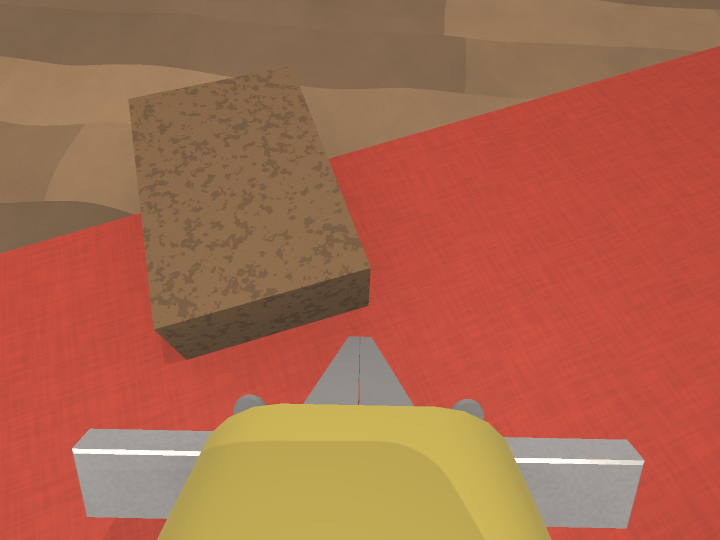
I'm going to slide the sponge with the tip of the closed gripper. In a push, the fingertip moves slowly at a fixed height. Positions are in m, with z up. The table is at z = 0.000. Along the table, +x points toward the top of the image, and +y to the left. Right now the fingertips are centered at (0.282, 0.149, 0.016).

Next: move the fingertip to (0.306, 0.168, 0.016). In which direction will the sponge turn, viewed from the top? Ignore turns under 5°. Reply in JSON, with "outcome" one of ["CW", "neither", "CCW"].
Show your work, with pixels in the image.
The push goes from (359, 346) to (299, 270).
In the image, it goes mostly up.
The center of mass is at (244, 198). Projected to the push's height, it's at (241, 192).
The push's line passes through the center of mass.
Pushing up, through the center of mass, slides it with almost no turn.
Answer: {"outcome": "neither"}

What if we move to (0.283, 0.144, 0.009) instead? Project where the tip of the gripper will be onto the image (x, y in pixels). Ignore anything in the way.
(378, 351)
